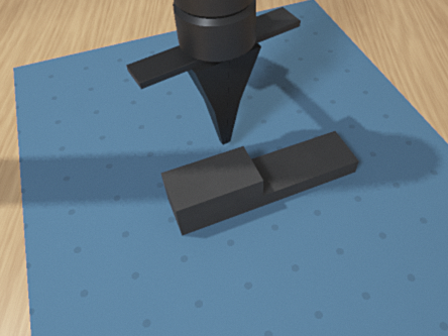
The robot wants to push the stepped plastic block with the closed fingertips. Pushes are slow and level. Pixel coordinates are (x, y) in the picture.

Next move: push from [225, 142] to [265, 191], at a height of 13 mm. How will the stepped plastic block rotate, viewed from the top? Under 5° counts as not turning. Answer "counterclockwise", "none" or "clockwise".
clockwise
